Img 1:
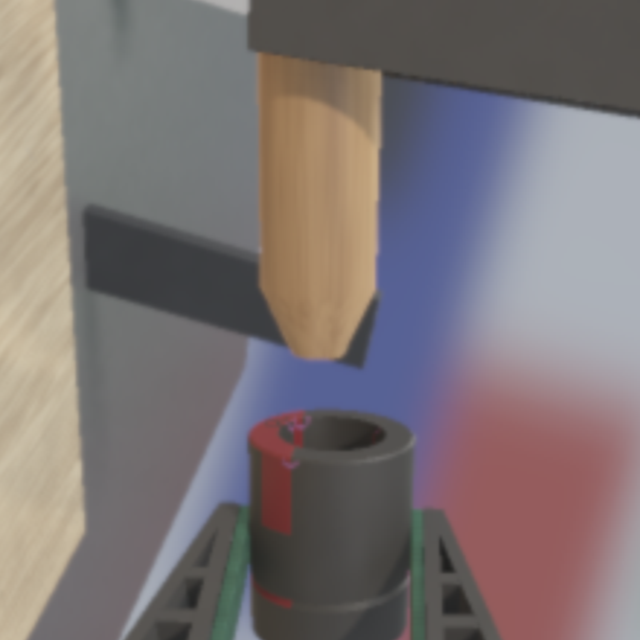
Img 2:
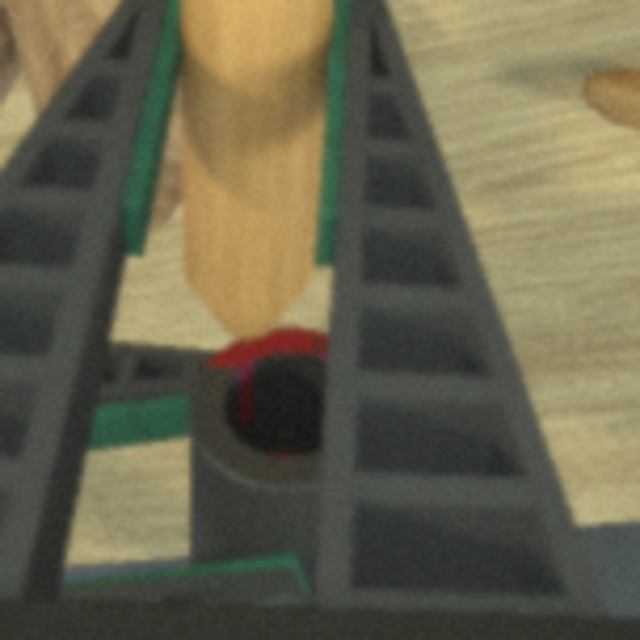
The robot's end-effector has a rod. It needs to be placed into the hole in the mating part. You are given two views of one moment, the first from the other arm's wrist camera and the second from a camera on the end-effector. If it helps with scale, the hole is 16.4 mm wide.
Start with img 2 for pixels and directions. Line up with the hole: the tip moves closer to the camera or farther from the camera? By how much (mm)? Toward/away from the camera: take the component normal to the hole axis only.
2.2 mm closer
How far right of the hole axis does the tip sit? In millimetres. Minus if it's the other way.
-5.5
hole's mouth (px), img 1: x=332, y=433
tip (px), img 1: x=317, y=353
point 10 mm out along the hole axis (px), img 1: x=333, y=369
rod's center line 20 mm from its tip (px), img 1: x=318, y=208
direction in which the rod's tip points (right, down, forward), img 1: [-0.06, 0.94, 0.35]
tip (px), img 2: x=248, y=315
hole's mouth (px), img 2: x=288, y=402
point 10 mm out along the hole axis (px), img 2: x=291, y=349
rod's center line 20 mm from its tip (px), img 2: x=251, y=197
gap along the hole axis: 13.7 mm
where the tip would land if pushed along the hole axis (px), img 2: x=246, y=387
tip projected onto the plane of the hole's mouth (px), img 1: x=316, y=444
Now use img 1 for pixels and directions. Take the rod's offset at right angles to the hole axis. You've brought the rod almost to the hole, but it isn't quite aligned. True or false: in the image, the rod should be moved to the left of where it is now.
False
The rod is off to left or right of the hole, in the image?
Left
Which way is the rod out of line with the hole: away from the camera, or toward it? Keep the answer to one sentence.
It is out of line toward the camera.
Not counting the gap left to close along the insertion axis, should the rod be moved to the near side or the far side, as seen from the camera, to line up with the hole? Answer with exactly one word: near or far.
far
